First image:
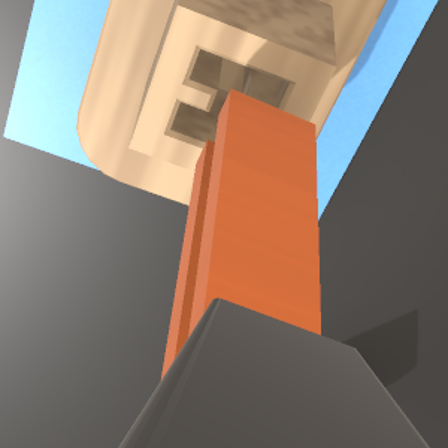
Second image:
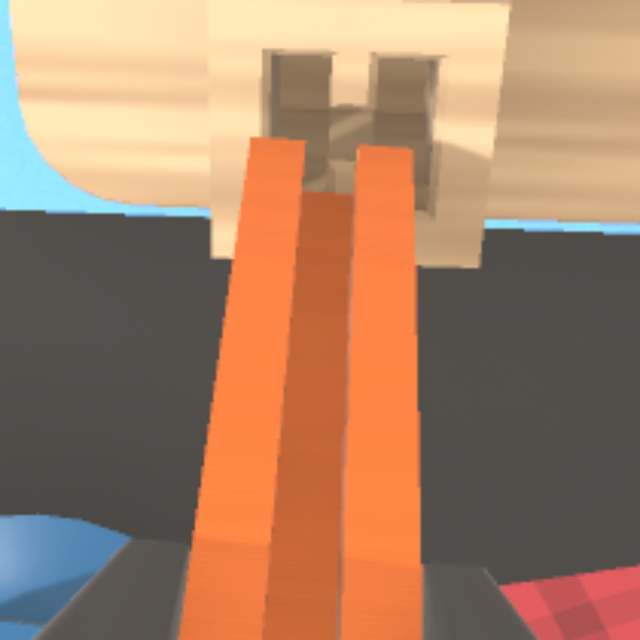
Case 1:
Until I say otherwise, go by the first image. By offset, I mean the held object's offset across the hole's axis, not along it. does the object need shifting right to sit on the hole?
no

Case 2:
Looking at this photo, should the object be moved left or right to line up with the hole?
It should be moved left.

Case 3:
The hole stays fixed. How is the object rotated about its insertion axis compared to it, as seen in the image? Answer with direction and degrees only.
clockwise 2.5 degrees

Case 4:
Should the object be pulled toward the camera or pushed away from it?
pulled

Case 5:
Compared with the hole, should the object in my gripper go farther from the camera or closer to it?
It should go closer to the camera.

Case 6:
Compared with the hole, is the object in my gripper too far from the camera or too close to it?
It's too far from the camera.
